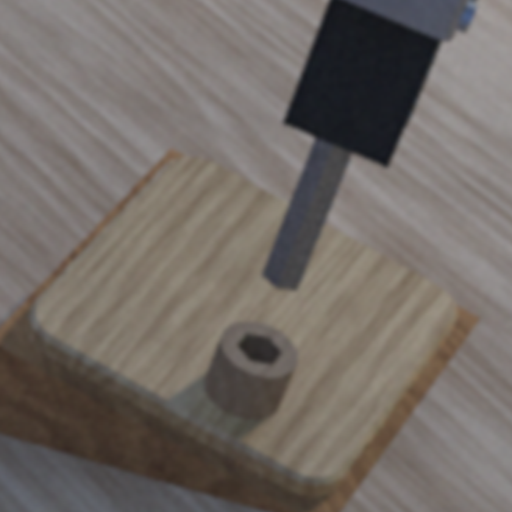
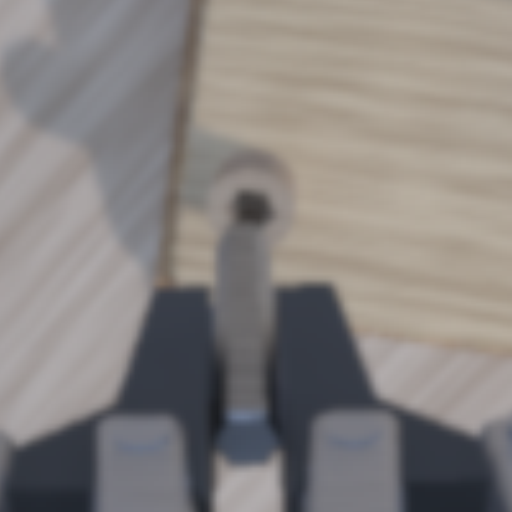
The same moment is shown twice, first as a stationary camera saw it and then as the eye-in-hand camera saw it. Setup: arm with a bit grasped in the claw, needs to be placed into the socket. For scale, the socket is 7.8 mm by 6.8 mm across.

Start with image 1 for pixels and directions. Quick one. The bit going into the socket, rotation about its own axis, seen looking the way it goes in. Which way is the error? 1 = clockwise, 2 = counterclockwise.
2

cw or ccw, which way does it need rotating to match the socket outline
cw

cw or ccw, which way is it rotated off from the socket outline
ccw

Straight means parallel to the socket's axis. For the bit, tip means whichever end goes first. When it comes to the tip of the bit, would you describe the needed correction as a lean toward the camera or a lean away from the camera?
Away

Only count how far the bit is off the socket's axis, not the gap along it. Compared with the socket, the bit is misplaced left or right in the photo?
Left

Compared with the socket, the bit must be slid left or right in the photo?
Right

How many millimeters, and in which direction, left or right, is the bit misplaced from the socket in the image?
1 mm, left
